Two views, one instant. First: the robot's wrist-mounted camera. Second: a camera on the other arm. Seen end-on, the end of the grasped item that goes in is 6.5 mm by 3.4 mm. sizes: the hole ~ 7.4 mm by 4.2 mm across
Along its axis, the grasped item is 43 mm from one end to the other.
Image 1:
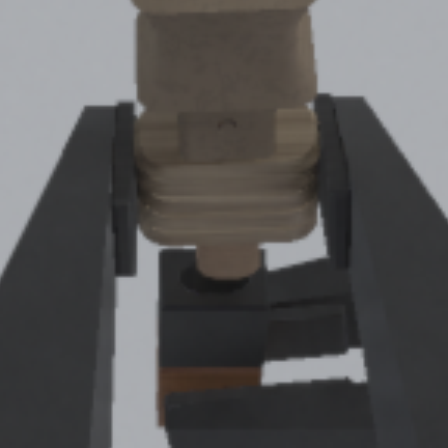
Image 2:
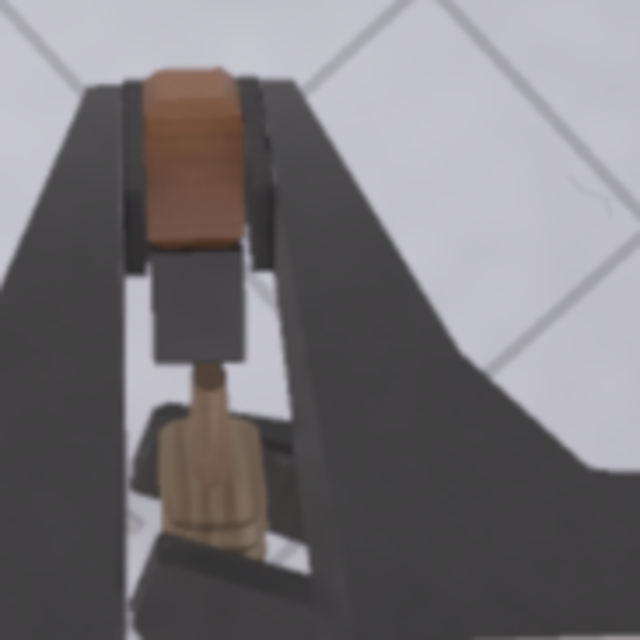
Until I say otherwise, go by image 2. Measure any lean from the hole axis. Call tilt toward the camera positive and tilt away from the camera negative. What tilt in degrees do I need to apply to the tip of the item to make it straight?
-3°
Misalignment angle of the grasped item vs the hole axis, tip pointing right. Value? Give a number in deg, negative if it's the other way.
0
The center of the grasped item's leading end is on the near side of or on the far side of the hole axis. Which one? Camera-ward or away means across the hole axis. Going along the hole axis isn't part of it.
near side
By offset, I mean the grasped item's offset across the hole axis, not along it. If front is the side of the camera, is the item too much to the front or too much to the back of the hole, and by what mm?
Too much to the front, 1 mm.
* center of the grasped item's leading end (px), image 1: [228, 266]
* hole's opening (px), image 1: [214, 277]
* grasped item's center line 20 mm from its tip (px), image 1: [226, 137]
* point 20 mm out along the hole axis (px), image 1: [223, 151]
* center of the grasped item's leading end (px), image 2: [208, 374]
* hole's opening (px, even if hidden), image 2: [198, 338]
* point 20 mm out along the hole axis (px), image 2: [203, 537]
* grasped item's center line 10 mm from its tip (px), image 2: [211, 471]
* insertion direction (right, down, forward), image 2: [-0.03, -0.96, -0.28]
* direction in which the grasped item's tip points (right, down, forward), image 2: [-0.02, -0.94, -0.34]
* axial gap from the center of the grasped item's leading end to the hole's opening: 3 mm
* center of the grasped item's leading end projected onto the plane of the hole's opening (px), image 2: [208, 344]
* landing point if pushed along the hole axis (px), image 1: [227, 283]
